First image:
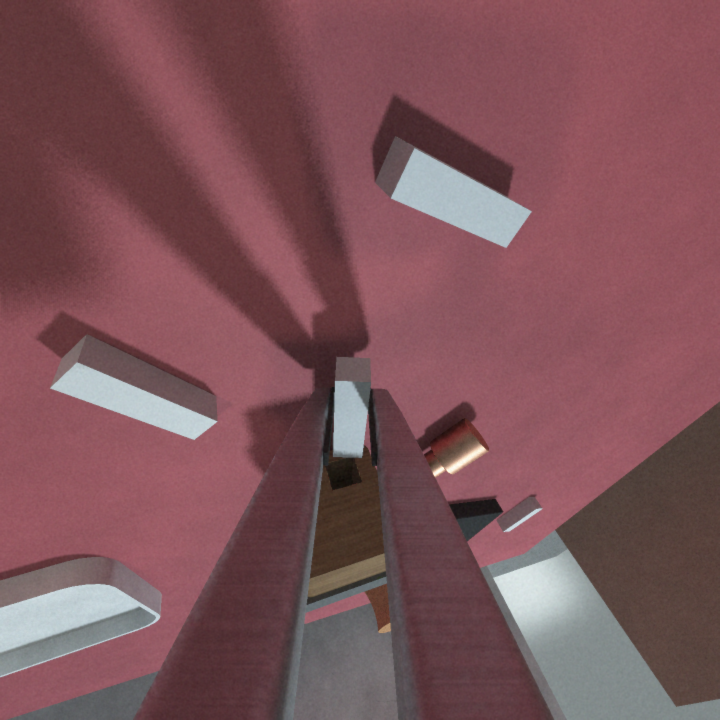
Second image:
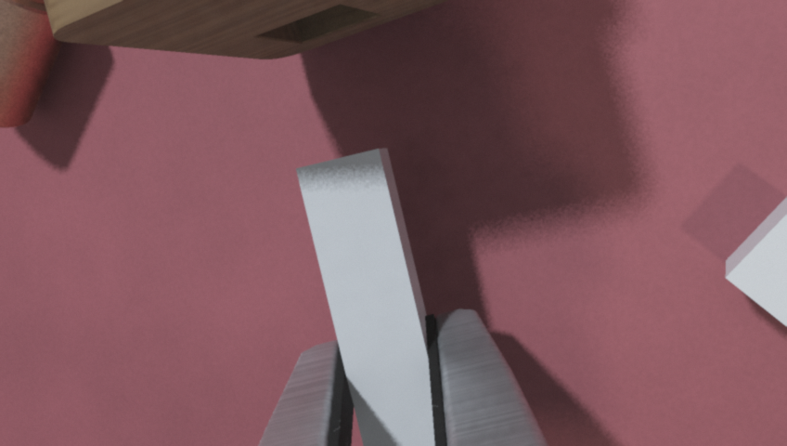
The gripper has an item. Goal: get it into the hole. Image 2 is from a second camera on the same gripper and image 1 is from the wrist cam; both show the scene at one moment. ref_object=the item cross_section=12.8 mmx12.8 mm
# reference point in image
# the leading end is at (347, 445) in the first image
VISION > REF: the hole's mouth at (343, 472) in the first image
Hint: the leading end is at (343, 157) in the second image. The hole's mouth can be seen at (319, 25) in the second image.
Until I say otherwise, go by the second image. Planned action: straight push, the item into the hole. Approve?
Not yet. Roll the item 18° counterclockwise, as seen from its back end. Move the item 1.5 mm right and 2.7 mm closer to the camera. Then guide it straight in.
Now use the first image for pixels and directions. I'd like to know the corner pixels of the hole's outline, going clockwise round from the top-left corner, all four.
(325, 463), (353, 456), (361, 481), (332, 490)
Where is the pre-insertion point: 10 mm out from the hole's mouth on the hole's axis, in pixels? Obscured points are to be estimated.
(343, 461)
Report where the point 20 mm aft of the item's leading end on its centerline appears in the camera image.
(349, 417)
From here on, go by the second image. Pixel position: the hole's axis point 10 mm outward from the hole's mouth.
(336, 89)
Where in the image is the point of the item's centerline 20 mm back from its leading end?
(373, 281)
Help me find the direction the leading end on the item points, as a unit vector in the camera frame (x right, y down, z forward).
[-0.23, -0.97, -0.06]
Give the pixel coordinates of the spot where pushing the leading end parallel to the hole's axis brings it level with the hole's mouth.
(310, 31)
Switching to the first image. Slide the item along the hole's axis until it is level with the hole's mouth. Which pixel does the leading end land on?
(347, 468)
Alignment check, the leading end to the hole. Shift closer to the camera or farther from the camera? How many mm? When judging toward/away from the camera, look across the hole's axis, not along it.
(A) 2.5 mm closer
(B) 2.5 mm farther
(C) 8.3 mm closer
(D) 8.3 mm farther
A
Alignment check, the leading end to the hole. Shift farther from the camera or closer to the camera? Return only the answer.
Closer
